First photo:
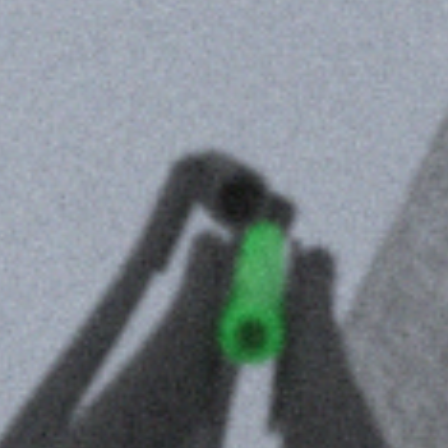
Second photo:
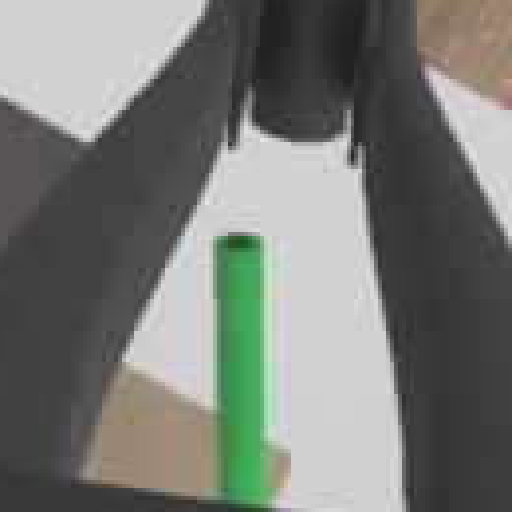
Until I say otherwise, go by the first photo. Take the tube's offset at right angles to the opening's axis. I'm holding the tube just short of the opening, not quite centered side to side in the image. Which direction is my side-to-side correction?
Leftward.
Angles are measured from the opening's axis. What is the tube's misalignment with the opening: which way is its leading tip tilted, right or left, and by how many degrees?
Right, 8 degrees
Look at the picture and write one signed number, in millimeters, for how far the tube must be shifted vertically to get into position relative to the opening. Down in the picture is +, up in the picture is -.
-6.0 mm
